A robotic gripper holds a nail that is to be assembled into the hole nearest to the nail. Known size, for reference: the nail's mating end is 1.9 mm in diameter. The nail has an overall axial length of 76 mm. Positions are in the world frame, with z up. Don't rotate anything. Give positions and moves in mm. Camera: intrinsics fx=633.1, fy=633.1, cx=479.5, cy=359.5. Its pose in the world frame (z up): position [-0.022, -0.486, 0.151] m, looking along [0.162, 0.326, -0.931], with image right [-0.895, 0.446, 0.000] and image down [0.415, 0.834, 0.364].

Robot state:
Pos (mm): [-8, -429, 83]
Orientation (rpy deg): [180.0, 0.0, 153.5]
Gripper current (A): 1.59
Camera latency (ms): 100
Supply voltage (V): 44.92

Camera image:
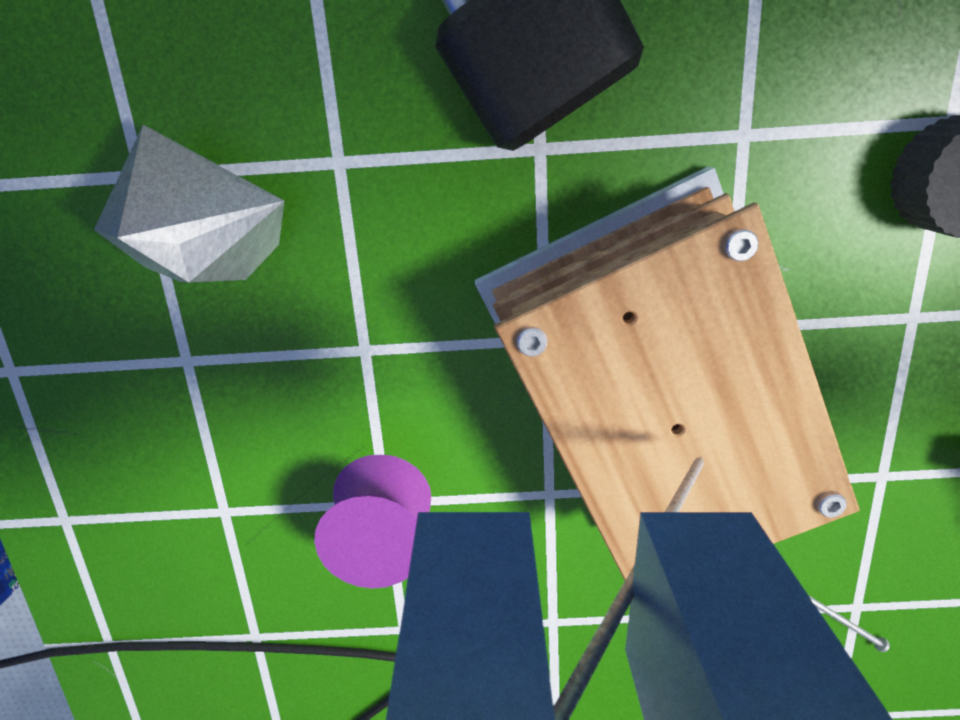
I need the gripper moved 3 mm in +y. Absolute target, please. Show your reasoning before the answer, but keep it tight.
Now at [-8, -429, 83]
Move by [0, 3, 0]
x: -8 + 0 = -8
y: -429 + 3 = -426
z: 83 + 0 = 83
Answer: [-8, -426, 83]

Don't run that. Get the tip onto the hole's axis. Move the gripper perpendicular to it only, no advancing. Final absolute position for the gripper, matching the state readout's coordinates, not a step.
[-6, -432, 83]
